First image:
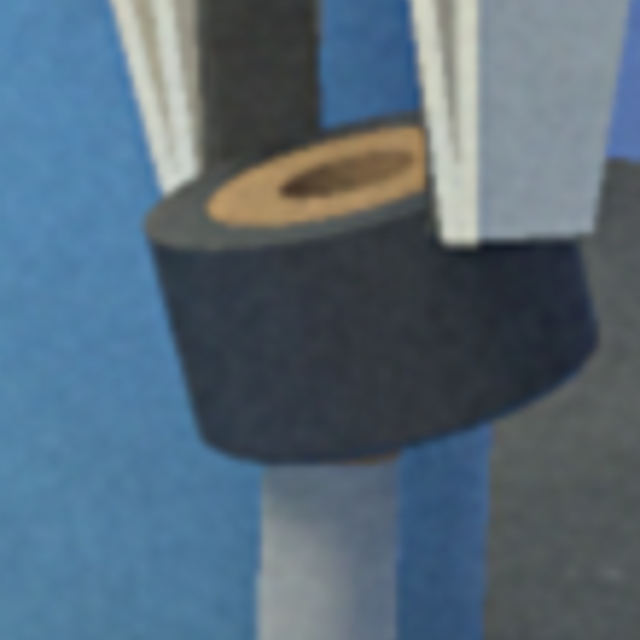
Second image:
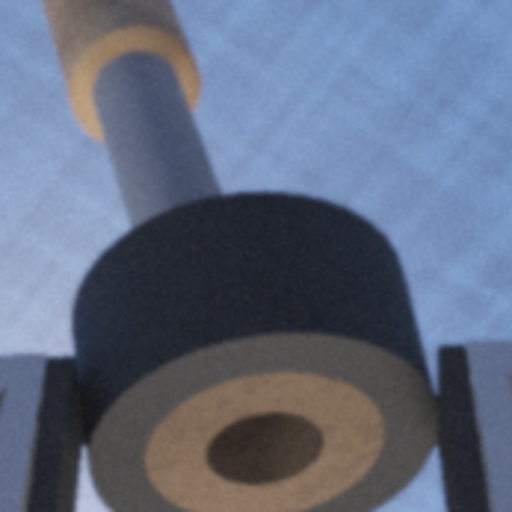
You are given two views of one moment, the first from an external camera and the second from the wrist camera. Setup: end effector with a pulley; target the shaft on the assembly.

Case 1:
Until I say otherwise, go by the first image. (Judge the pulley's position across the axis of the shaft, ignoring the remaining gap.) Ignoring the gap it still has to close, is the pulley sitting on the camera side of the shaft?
No
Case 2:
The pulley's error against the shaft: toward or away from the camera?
Away
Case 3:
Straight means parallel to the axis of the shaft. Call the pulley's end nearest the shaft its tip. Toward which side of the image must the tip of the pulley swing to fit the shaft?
Left
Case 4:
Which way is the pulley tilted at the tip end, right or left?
Right
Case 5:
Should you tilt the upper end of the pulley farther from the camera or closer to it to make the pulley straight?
farther
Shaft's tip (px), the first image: (332, 451)
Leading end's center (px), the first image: (400, 392)
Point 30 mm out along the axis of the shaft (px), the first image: (347, 2)
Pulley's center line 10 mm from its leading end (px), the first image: (365, 251)
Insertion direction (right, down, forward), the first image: [-0.04, 0.95, 0.31]
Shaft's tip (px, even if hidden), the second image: (215, 322)
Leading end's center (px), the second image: (238, 303)
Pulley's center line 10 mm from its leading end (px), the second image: (255, 396)
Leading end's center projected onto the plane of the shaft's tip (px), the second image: (229, 278)
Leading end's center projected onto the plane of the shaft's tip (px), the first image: (398, 451)
